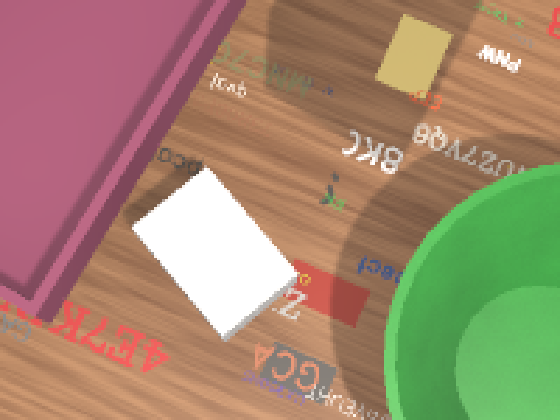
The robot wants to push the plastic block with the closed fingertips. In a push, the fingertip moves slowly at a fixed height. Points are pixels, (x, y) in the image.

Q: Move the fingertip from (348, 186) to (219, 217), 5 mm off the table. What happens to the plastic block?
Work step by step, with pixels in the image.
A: In the image, it goes mostly left.
The center of mass is at (216, 256).
The push's line passes above the center of mass.
Pushing left, above the center of mass, turns it counterclockwise.
Answer: It slides, and turns counterclockwise by about 20° (seen from above).
